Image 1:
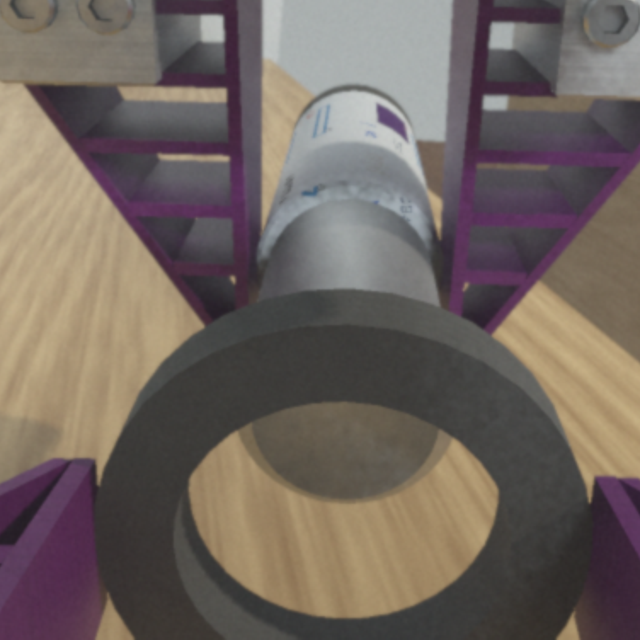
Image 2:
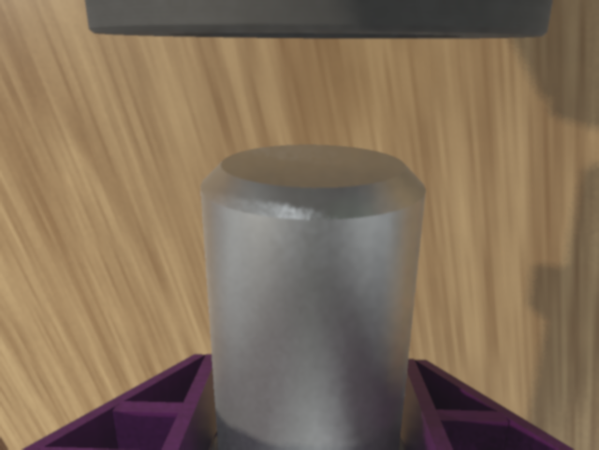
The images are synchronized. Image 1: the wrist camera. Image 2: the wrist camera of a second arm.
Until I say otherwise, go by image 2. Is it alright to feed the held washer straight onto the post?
Yes. It's lined up and straight, so slide it straight on.
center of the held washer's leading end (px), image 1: (343, 495)
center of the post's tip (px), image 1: (345, 420)
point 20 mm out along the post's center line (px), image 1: (340, 569)
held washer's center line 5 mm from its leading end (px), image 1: (341, 536)
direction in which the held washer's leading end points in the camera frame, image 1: [0.03, -0.34, 0.94]
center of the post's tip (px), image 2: (312, 162)
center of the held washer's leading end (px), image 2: (315, 36)
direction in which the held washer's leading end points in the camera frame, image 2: [-0.01, 0.94, 0.35]
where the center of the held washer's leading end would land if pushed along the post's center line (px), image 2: (312, 162)
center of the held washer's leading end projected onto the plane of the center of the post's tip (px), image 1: (345, 420)
